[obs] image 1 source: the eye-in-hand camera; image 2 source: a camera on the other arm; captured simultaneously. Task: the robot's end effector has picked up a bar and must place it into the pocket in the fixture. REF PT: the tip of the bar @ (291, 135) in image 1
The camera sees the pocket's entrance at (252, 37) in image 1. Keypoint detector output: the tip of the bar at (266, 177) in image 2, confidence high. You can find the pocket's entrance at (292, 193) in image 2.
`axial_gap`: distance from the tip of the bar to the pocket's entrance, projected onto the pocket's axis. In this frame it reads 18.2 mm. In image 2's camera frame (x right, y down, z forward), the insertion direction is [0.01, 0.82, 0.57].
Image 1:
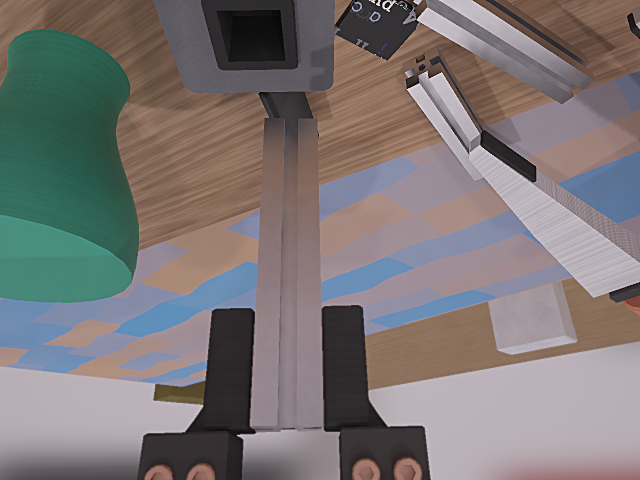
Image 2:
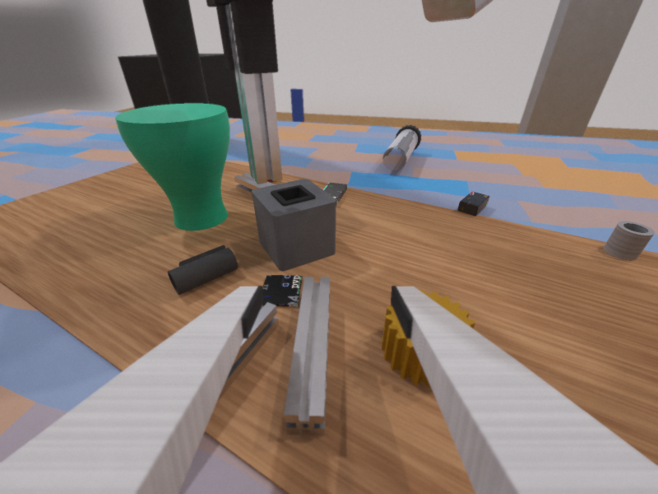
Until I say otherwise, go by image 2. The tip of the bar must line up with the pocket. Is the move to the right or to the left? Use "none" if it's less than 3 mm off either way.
Right
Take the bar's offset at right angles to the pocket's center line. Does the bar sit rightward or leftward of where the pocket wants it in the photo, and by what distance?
Leftward, 15.5 mm
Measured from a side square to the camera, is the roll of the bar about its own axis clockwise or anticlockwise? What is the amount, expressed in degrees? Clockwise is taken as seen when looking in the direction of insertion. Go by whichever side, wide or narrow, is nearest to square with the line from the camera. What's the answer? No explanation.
15.0° anticlockwise
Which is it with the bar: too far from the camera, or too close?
Too close to the camera, 15.8 mm.
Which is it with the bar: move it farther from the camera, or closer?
Move it farther from the camera, 15.8 mm.
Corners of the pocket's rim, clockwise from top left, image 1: (216, 10), (280, 9), (285, 60), (228, 61)
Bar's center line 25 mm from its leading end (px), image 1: (290, 207)
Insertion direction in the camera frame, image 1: [-0.03, -0.89, 0.46]
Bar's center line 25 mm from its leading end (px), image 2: (261, 134)
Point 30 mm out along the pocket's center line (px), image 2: (289, 149)
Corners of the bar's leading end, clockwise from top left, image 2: (250, 176), (274, 171), (282, 179), (257, 184)
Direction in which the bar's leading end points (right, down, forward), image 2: [0.01, 0.82, 0.57]
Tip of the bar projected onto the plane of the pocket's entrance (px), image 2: (269, 205)
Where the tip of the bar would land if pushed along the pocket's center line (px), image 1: (292, 90)
